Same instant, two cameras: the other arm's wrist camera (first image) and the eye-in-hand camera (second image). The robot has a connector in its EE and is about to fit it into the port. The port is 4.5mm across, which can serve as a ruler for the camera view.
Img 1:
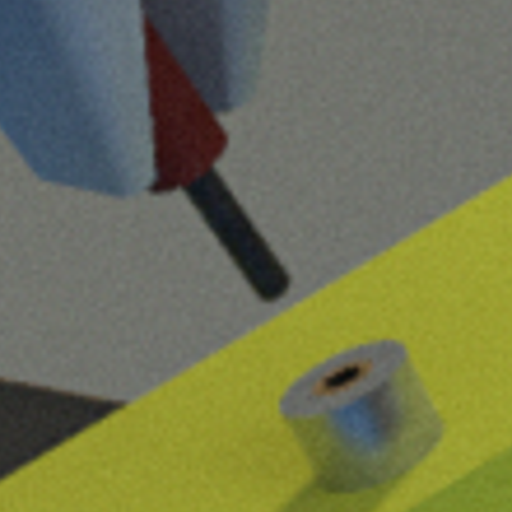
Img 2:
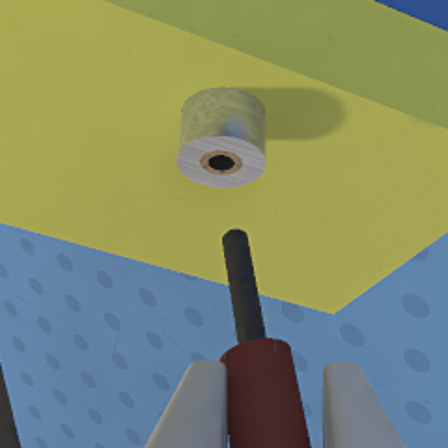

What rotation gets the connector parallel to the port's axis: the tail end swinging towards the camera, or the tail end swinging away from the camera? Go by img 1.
away
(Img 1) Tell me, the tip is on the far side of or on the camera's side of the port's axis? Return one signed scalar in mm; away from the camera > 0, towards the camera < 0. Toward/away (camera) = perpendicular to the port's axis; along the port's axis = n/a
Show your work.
Img 1: tip at (278, 292), port at (342, 378)
Img 2: tip at (234, 233), port at (221, 162)
Let g be the gap along the axis, d the offset away from img 1's camera, and s the offset to the right in img 1
s ≈ -1.9 mm
In img 1 it looks 10.9 mm out along the axis: 0.94 g + 0.35 d = 10.9
In img 2 it looks 2.5 mm across the axis (right is positive): -0.61 d - 0.79 s = 2.5
Solving: g = 12.2 mm, d = -1.6 mm
Final answer: -1.6
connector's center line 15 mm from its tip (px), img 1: (202, 183)
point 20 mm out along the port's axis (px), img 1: (260, 216)
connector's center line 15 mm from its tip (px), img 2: (251, 334)
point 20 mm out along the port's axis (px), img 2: (214, 284)
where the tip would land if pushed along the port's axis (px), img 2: (236, 163)
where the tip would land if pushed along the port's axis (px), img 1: (328, 391)
